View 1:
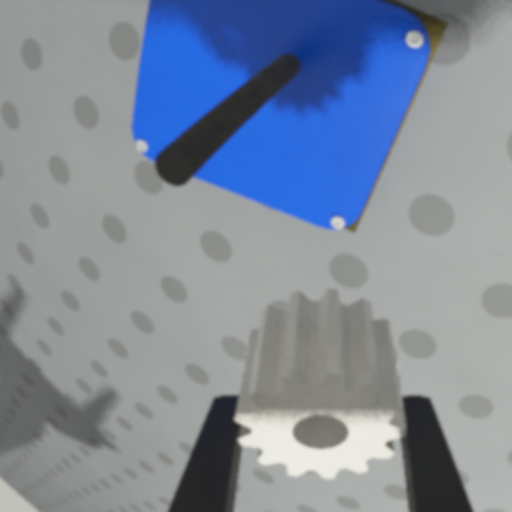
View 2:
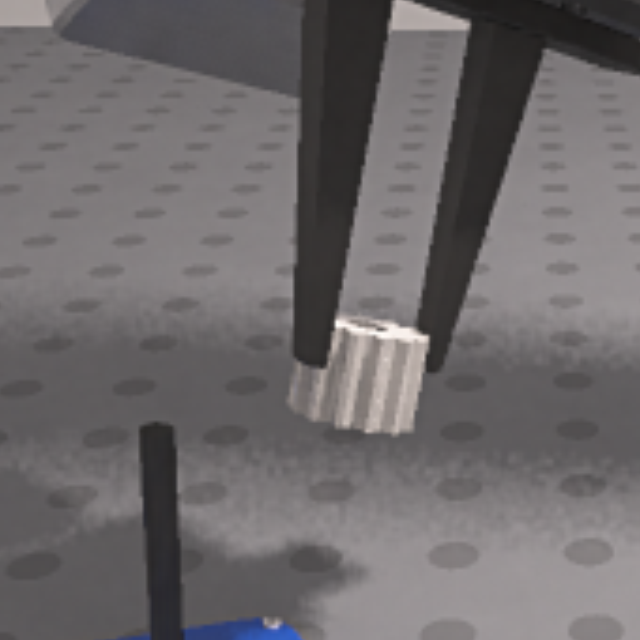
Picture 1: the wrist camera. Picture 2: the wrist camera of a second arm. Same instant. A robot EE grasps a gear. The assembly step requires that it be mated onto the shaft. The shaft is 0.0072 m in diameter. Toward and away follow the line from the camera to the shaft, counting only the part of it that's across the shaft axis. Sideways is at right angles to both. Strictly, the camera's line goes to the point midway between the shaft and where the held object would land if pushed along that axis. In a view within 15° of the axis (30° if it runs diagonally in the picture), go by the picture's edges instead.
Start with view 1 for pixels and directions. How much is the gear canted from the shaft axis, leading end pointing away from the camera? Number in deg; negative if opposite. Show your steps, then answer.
Leading end at (321, 346)
10 mm back along its center line: (321, 388)
If it were straight, that would be at (307, 389)
The difference has a component of 6.8 px toward the camera
At about 3.97 px/mm, that's 6.8 / 3.97 = 1.7 mm
Its back end leans asin(1.7 / 10) = 10° that way, so its leading end points away from the camera
Answer: 10
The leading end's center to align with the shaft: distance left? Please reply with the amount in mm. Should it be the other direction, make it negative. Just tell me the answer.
38.3
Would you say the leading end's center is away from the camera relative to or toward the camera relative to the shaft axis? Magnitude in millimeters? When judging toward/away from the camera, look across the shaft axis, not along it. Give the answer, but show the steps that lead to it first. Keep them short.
View 1: leading end at (321, 346), shaft at (172, 167)
View 2: leading end at (350, 415), shaft at (156, 429)
Let g be the gap along the axis, d the offset away from view 1's camera, and s the offset to the right in view 1
s ≈ 38.3 mm
In view 1 it looks 2.9 mm out along the axis: 0.64 g + 0.72 d - 0.26 s = 2.9
In view 2 it looks 2.5 mm out along the axis: 0.91 g - 0.41 d - 0.01 s = 2.5
Solving: g = 8.0 mm, d = 10.7 mm
Answer: Away, 10.7 mm
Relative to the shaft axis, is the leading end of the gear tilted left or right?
Left
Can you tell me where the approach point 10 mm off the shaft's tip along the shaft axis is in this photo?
(143, 196)
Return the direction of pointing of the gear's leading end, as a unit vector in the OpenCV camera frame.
[0.00, -0.59, 0.80]
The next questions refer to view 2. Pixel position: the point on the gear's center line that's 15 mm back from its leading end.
(363, 345)
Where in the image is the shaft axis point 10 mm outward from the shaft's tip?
(154, 384)
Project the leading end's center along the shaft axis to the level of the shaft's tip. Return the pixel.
(349, 450)
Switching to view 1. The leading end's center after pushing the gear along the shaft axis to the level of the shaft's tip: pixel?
(331, 317)
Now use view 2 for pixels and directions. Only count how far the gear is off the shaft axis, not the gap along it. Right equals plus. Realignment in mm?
-38.8 mm
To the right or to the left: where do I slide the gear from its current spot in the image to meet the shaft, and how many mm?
To the left, 38.8 mm
